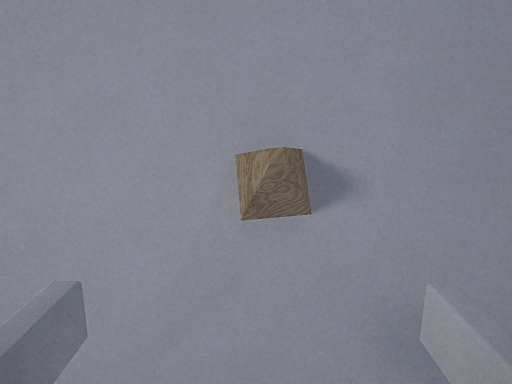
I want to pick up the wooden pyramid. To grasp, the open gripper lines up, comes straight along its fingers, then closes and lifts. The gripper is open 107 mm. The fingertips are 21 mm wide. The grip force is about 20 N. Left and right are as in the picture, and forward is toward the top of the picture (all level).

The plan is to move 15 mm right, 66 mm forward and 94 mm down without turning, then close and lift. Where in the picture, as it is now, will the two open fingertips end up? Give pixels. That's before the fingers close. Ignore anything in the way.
(192, 193) and (363, 194)

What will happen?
The fingers miss it, and close on air.
